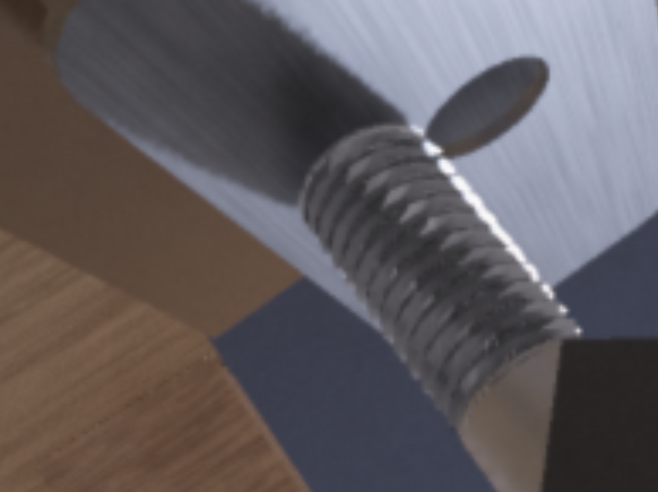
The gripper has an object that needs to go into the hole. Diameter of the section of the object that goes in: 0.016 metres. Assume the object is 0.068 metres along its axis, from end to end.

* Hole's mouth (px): (486, 109)
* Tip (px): (364, 179)
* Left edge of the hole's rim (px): (425, 153)
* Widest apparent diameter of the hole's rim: 151 px
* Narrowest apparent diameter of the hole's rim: 64 px
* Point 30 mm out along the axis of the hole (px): (643, 324)
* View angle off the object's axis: 52°
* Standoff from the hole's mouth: 1.9 mm
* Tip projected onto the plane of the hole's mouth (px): (355, 165)
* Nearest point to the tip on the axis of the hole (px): (496, 122)

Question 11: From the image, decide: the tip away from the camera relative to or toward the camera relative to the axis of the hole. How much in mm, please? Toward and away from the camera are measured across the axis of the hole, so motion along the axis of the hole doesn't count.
Toward, 7.5 mm

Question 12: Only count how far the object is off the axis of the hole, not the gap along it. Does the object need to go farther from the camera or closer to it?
Farther from the camera, by 7.5 mm.

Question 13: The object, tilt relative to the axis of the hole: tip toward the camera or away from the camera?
Away

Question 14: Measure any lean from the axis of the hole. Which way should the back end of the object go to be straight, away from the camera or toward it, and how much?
Away from the camera, 13 degrees.
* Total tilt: 14°
